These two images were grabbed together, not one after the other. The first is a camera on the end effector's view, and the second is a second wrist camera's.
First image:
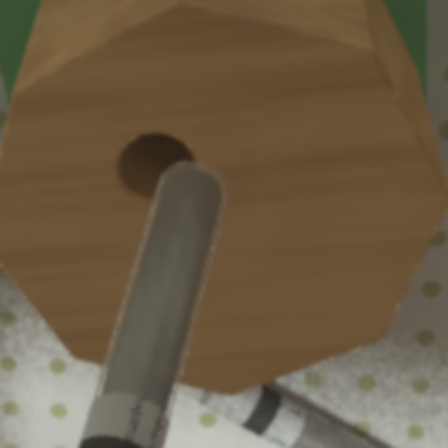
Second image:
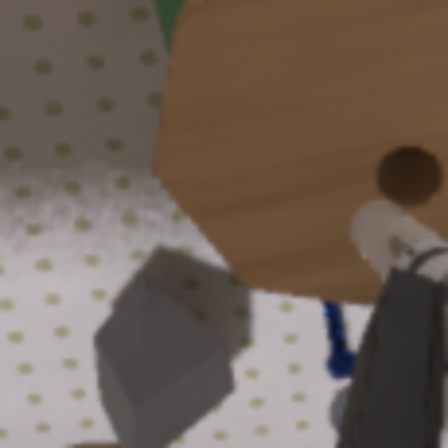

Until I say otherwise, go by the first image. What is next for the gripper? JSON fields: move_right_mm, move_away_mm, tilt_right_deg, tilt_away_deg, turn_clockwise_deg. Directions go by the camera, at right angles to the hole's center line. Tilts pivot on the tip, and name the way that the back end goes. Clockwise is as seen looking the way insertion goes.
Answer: {"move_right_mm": -6.2, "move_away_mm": 4.8, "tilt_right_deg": 9, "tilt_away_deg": -16, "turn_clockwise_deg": 0}
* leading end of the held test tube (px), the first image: (195, 183)
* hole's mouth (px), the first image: (156, 169)
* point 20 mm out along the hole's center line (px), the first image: (150, 238)
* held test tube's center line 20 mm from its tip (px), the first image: (166, 284)
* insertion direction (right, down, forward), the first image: [0.11, -0.59, 0.80]
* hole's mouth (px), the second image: (409, 177)
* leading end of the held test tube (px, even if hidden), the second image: (378, 228)
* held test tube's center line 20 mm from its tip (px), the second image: (399, 248)
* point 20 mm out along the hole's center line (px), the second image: (414, 223)
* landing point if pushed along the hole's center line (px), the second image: (377, 202)
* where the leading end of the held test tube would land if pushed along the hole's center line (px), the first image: (197, 145)
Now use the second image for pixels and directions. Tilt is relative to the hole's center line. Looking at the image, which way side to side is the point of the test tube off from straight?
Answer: Left
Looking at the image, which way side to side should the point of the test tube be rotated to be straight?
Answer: Right
